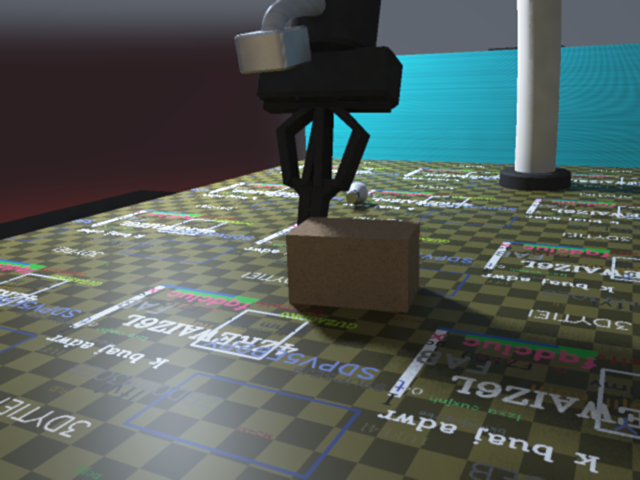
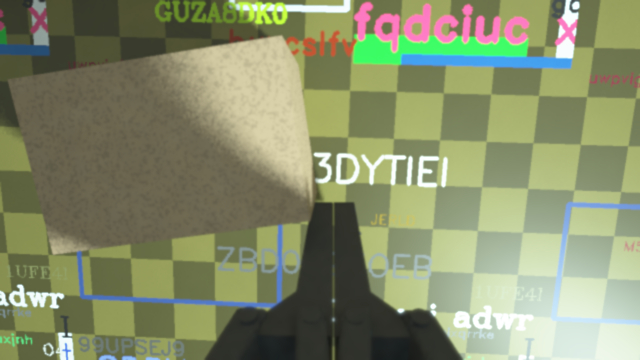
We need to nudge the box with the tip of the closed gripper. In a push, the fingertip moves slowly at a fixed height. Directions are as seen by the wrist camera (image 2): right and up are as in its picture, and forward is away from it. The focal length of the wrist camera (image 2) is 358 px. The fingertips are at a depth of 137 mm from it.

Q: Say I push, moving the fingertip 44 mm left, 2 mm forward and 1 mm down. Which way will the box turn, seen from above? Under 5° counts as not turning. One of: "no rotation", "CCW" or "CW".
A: no rotation
